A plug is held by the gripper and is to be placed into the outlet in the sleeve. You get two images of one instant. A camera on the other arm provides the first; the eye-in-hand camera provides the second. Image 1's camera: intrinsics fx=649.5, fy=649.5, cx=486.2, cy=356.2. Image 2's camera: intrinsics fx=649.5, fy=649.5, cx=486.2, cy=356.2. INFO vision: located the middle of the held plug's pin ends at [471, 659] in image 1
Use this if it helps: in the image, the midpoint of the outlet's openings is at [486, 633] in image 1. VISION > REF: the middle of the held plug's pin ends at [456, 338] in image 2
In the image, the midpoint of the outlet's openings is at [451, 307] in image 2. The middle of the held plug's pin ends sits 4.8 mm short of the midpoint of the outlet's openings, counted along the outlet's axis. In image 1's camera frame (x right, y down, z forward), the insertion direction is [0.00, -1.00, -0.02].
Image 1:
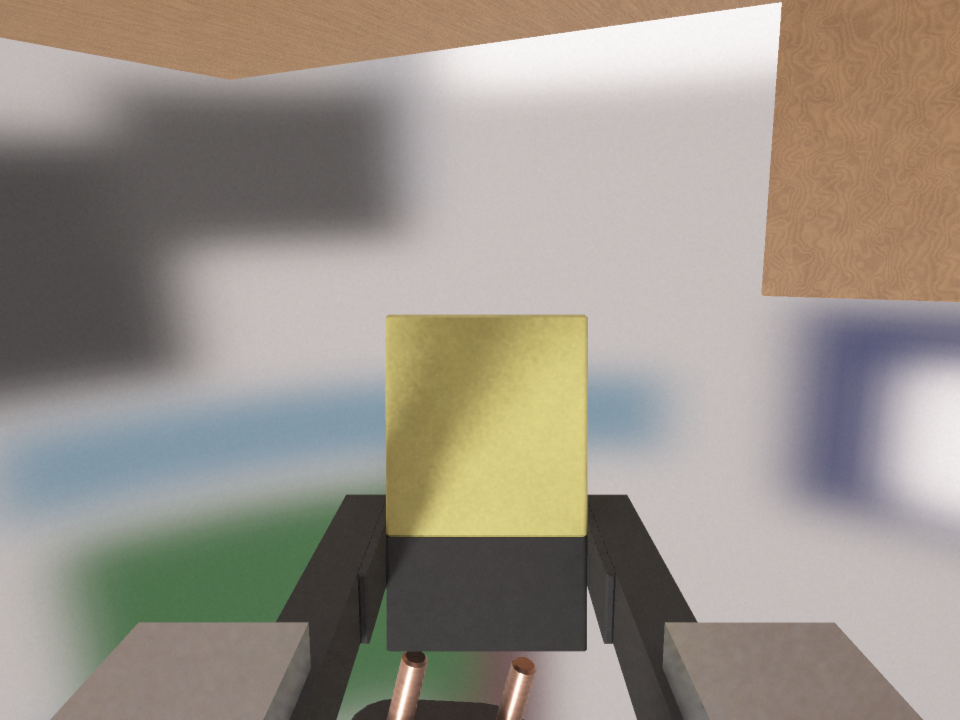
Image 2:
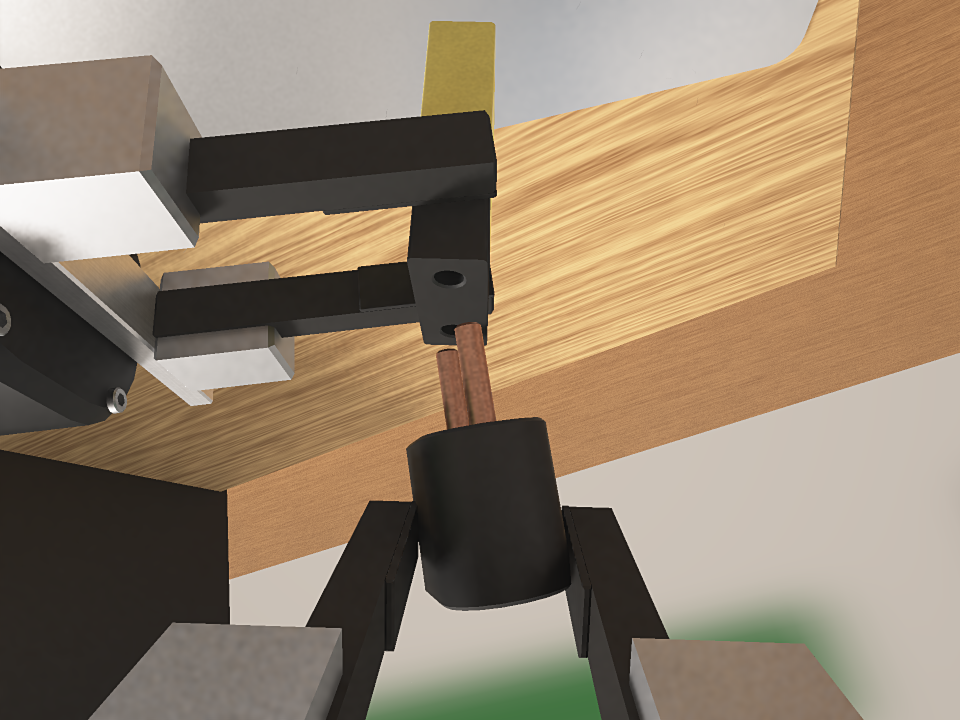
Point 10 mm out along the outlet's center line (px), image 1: [486, 693]
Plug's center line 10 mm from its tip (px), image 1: [458, 710]
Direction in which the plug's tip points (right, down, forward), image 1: [0.23, -0.95, -0.21]
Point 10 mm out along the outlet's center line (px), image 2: [448, 359]
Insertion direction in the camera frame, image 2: [0.03, -0.91, 0.41]
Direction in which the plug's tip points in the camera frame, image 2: [-0.16, -0.97, 0.18]
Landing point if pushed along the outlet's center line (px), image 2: [457, 314]
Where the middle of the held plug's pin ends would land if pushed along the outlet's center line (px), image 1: [471, 631]

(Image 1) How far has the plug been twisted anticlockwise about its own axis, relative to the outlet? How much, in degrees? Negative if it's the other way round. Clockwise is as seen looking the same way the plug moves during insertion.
-13

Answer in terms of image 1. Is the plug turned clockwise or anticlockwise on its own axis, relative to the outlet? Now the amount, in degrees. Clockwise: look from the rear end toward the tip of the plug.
Clockwise, 13°

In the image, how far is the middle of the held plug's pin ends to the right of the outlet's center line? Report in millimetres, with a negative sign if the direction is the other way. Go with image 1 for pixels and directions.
-2.5

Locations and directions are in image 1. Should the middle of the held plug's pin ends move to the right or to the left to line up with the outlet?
Right

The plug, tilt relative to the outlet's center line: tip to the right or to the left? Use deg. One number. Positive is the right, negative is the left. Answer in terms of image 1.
13

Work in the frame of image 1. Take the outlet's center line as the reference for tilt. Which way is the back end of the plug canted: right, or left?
It's canted left.

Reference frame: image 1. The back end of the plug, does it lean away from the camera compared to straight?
Yes

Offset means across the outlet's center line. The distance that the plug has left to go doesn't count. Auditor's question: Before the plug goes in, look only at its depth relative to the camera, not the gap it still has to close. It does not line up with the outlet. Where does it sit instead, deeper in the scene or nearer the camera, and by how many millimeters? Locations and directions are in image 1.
Deeper in the scene, 0.9 mm

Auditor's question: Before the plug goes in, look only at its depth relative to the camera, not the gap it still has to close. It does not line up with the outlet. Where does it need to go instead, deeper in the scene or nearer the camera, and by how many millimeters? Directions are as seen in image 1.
Nearer the camera, 0.9 mm

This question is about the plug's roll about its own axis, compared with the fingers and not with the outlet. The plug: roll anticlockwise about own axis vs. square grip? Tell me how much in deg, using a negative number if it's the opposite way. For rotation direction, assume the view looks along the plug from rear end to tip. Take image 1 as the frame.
-14

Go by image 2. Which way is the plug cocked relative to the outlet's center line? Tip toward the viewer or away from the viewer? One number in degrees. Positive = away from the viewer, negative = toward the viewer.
-13

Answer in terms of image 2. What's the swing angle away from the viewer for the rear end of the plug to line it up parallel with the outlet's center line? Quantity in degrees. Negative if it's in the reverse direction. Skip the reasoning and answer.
-13
